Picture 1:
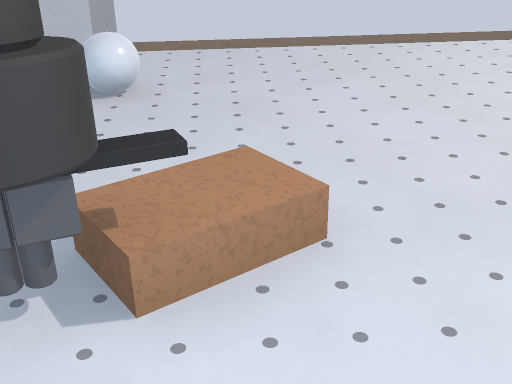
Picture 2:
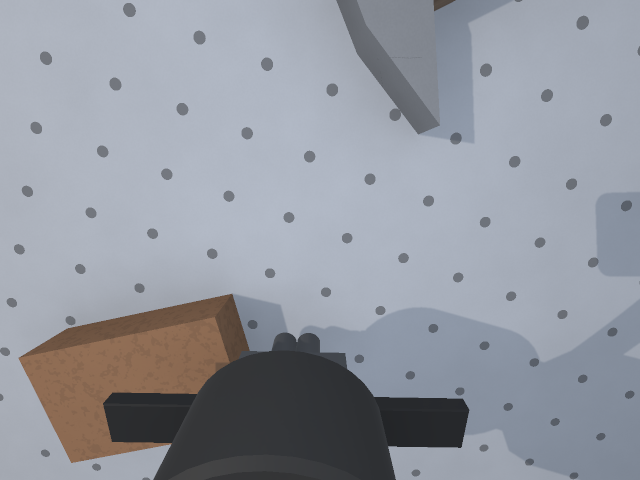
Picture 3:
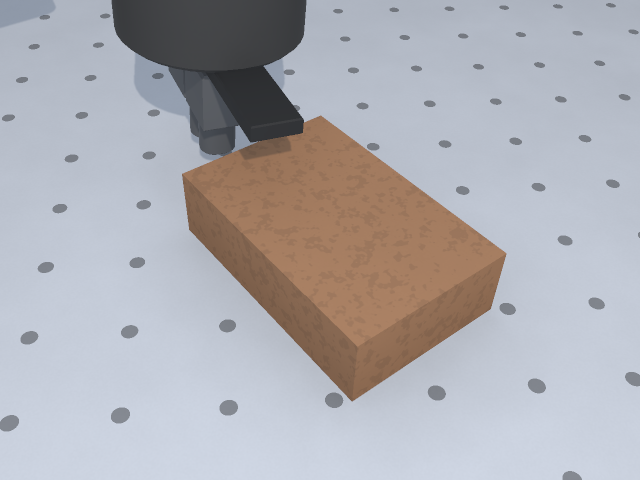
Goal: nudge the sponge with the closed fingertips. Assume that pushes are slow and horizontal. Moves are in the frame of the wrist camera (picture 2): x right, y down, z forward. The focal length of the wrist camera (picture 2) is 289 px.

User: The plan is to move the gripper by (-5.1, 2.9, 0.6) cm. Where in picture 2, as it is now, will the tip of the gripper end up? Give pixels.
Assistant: (205, 393)

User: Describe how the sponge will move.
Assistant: It slides, and turns clockwise by about 20° (seen from above).
